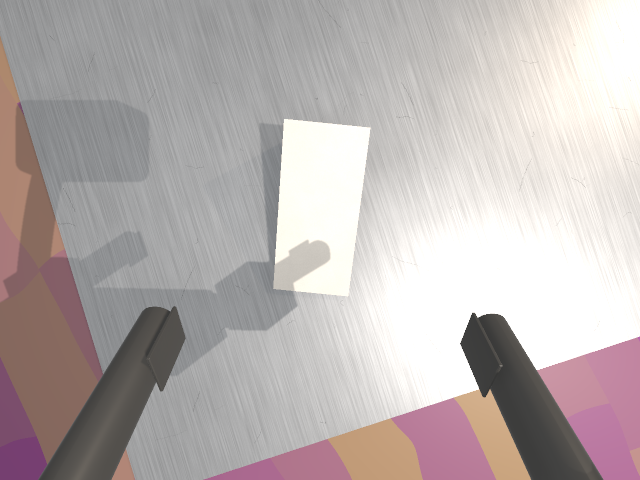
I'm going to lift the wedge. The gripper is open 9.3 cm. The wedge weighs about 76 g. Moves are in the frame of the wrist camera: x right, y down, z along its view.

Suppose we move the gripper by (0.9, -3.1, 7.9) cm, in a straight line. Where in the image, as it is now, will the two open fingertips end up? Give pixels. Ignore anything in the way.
(256, 232) and (420, 236)

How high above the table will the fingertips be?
2.6 cm

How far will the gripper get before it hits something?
All the way

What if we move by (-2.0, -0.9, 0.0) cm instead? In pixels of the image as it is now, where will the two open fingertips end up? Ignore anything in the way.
(118, 294) and (403, 300)

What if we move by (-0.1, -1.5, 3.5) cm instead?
(211, 268) and (426, 273)

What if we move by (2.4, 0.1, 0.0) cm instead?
(256, 326) and (540, 332)

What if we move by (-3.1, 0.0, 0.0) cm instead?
(85, 322) and (370, 328)
